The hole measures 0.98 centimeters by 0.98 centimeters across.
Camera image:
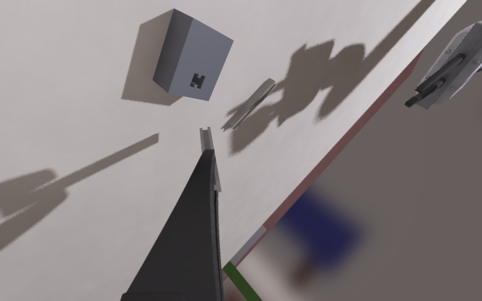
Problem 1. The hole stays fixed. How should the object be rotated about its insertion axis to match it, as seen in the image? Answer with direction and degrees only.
clockwise 32 degrees
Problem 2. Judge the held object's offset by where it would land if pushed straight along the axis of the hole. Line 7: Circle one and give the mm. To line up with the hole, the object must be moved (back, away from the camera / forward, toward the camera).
Forward, toward the camera, 34.3 mm
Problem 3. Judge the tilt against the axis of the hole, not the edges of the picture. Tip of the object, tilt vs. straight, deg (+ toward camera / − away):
-30°
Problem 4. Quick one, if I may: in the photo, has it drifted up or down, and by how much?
Down, 26.5 mm
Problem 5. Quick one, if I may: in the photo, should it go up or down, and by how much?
Up, 26.5 mm
